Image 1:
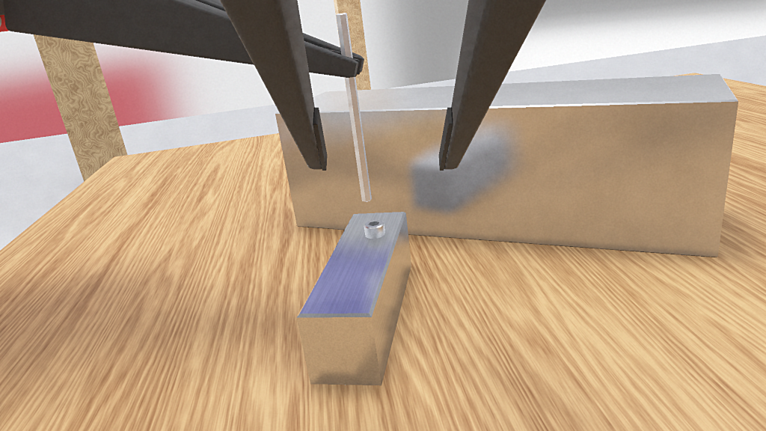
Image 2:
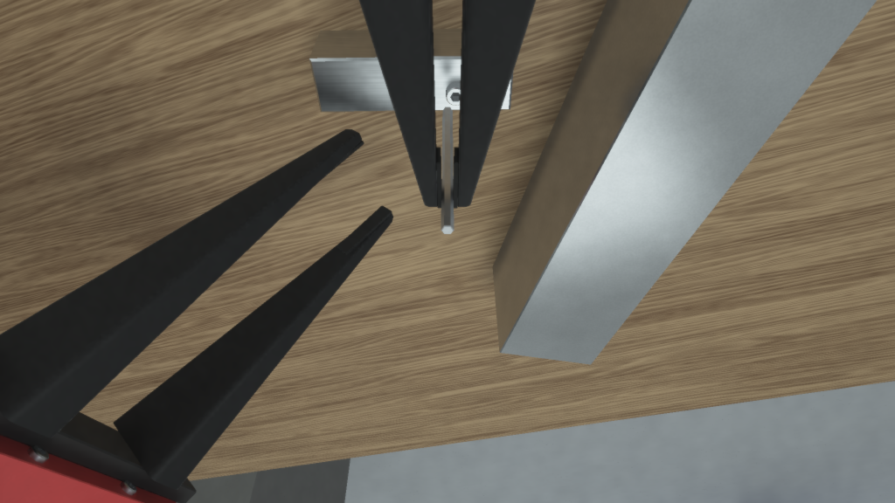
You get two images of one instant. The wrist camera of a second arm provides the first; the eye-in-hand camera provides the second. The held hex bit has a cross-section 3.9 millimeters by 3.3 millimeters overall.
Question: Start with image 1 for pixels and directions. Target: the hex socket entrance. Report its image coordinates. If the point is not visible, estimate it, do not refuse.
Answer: (373, 223)

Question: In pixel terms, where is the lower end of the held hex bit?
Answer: (366, 200)

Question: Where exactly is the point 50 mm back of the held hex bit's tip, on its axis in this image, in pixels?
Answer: (348, 64)

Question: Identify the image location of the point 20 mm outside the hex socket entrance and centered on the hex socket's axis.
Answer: (367, 175)

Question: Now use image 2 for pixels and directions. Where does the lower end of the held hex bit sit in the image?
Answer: (447, 110)

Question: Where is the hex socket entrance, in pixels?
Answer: (455, 97)

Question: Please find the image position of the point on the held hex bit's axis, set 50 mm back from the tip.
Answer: (447, 194)

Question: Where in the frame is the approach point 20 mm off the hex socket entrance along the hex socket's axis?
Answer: (456, 124)

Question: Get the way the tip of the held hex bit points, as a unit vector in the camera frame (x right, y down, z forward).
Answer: [0.00, -0.72, 0.70]

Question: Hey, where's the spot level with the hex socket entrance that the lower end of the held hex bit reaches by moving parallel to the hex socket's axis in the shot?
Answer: (447, 95)

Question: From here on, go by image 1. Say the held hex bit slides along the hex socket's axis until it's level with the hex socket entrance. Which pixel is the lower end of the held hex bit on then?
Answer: (370, 227)

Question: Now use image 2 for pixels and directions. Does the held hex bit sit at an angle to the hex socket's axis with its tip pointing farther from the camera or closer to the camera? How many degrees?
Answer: 0 deg

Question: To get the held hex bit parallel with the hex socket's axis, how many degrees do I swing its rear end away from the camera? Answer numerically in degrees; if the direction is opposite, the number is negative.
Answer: 0

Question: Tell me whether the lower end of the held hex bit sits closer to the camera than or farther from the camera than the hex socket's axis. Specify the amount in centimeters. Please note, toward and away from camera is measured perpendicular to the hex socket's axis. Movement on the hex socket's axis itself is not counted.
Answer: Closer, 0.07 cm

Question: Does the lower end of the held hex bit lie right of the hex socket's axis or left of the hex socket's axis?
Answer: Left

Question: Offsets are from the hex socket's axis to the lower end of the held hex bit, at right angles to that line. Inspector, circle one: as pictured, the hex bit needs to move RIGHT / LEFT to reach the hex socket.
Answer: Right

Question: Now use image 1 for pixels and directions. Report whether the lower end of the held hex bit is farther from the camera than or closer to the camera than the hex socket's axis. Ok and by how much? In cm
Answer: Closer, 0.30 cm

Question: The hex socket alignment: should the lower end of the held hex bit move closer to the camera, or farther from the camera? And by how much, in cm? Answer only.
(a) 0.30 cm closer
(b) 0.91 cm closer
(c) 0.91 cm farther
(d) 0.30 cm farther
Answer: d
